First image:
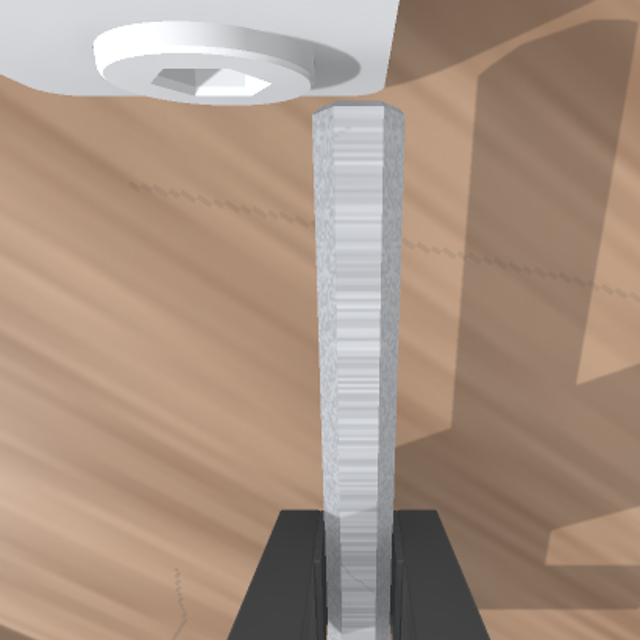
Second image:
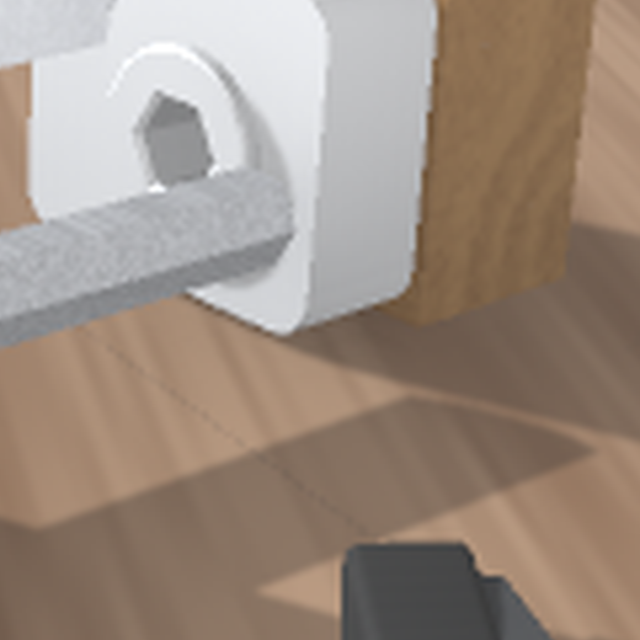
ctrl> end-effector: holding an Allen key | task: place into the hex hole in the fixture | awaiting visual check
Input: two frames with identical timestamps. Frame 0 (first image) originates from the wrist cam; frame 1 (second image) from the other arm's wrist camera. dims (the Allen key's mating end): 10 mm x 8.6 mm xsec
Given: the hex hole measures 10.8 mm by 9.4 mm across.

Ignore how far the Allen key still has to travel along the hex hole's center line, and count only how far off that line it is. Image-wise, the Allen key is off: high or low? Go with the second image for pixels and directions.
Low
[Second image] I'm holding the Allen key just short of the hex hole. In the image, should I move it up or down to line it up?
up
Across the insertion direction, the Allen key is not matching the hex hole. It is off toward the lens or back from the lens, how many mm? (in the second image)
Toward the lens, 12 mm.
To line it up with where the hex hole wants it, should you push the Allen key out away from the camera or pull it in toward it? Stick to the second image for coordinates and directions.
Push out
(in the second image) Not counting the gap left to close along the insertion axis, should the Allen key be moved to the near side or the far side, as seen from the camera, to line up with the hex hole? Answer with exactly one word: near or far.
far
